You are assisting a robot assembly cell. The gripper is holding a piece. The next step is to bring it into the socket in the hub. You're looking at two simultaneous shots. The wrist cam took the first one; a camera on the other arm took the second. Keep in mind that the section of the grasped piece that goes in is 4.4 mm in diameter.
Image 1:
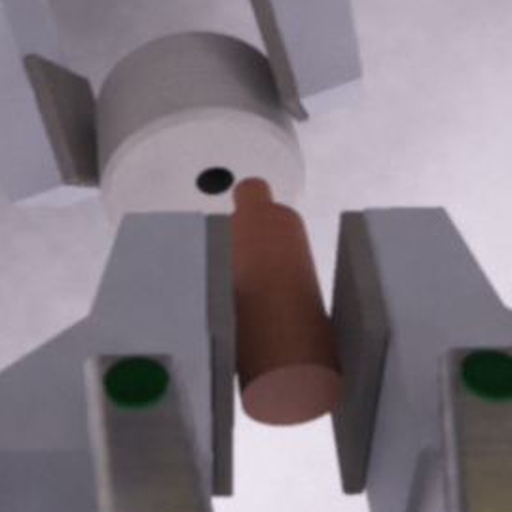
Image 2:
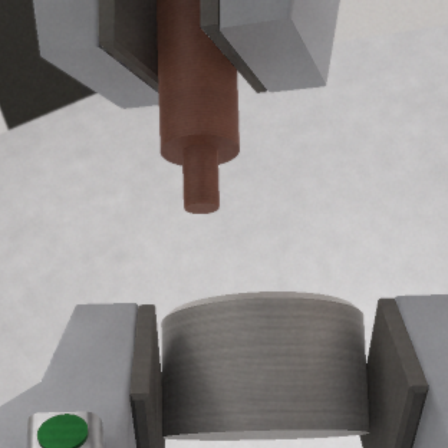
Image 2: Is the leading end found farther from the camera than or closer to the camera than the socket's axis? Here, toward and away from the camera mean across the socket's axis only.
closer
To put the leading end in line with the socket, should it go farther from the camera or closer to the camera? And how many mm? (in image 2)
farther, 8 mm
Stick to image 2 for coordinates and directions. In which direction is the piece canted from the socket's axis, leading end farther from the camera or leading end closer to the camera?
farther
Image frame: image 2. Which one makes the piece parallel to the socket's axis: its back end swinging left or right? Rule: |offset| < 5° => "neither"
neither
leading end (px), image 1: [251, 191]
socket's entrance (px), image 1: [215, 181]
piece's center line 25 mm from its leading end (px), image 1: [287, 371]
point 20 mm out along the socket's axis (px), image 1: [236, 305]
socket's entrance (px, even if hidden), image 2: [246, 312]
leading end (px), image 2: [201, 208]
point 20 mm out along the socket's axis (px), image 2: [242, 166]
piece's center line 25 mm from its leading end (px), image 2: [195, 10]
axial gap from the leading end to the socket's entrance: 11 mm
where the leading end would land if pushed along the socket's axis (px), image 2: [203, 299]
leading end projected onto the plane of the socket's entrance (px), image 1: [237, 124]
